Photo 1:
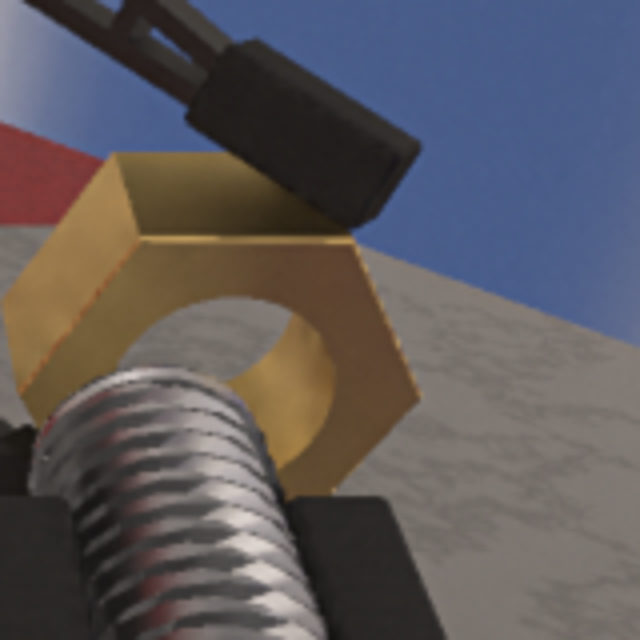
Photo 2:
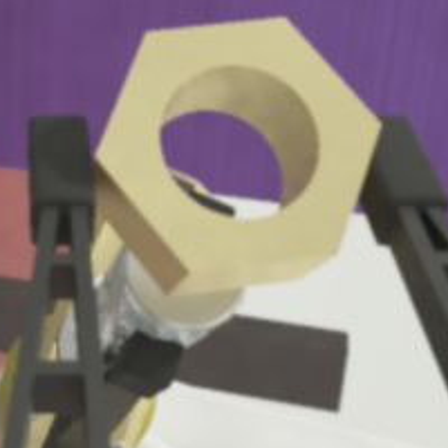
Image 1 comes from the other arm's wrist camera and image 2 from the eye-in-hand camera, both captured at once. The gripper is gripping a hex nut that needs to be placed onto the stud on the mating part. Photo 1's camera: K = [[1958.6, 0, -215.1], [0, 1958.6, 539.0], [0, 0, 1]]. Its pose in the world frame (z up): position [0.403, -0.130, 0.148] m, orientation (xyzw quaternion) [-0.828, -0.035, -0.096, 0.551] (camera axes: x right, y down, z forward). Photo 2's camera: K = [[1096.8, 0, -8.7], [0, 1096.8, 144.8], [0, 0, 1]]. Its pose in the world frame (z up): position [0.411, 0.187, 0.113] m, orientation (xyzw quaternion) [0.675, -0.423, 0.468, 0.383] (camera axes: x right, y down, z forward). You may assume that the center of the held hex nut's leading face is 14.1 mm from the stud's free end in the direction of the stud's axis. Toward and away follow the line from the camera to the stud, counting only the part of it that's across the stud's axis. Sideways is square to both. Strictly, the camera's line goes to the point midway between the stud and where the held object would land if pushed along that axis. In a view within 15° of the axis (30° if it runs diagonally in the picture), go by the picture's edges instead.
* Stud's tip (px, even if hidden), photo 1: x=144, y=458
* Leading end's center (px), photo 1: x=220, y=396
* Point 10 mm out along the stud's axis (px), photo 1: x=127, y=394
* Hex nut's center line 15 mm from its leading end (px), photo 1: x=193, y=313
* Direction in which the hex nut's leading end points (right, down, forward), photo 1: [0.00, 0.60, -0.80]
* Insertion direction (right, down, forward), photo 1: [0.00, 0.60, -0.80]
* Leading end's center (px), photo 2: x=210, y=177
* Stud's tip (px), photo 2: x=187, y=265
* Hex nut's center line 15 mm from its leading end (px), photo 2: x=235, y=144
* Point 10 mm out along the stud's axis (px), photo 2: x=200, y=251
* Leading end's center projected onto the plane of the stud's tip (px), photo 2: x=191, y=203
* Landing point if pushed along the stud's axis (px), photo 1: x=250, y=485
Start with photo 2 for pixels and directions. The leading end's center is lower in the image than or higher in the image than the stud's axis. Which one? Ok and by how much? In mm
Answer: Higher, 9.7 mm
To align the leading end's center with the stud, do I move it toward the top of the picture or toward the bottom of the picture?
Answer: Down
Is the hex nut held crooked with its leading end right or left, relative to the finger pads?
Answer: Left
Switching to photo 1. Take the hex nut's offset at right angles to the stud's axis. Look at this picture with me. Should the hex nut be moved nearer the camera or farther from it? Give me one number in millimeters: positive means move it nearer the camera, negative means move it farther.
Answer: +5.9 mm
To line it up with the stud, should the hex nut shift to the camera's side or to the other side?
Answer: the camera's side
